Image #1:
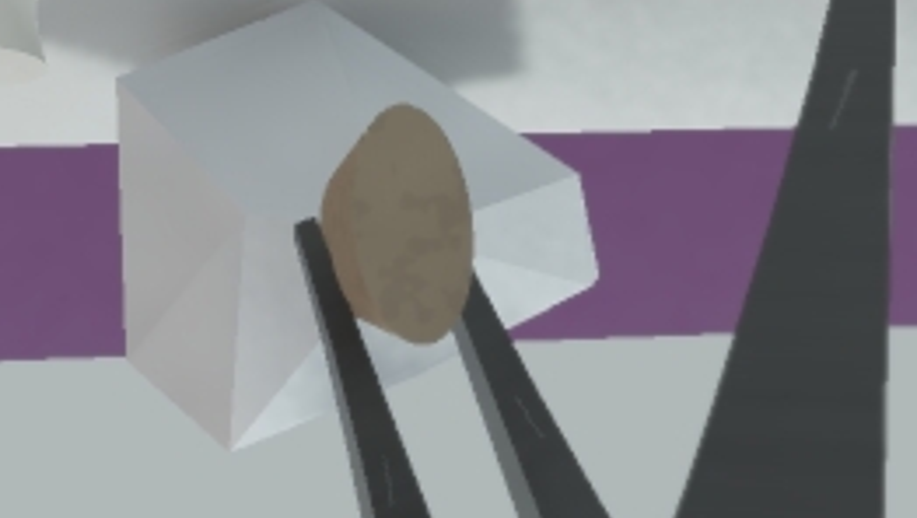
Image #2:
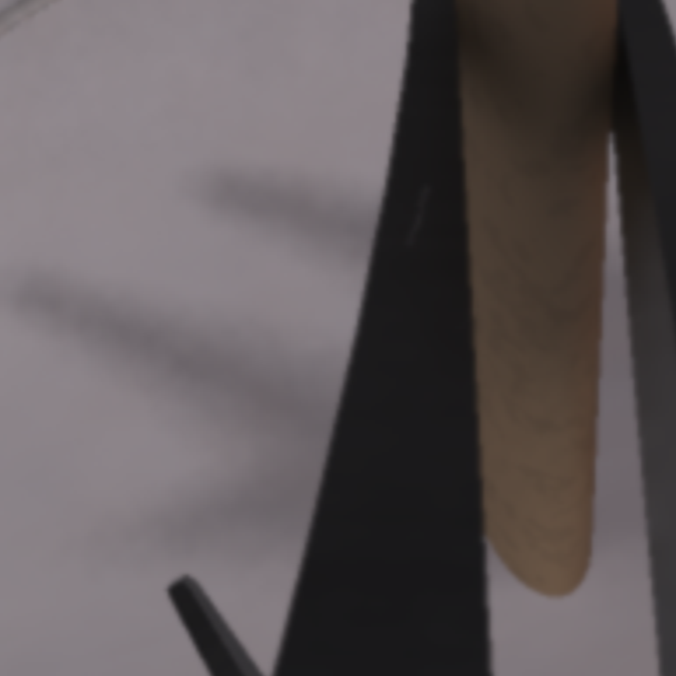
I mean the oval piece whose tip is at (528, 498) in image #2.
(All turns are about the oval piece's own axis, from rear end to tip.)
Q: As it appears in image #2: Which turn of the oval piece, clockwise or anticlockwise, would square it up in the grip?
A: clockwise
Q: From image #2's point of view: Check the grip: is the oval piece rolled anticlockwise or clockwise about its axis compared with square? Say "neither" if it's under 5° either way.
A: anticlockwise
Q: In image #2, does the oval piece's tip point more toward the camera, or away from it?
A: away
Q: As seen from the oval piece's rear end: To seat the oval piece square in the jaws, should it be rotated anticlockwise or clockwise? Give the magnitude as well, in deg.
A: 13.8° clockwise
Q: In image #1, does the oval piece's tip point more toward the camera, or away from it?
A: toward
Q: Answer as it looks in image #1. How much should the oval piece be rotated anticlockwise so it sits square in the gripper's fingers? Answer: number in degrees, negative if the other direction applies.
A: 13.8
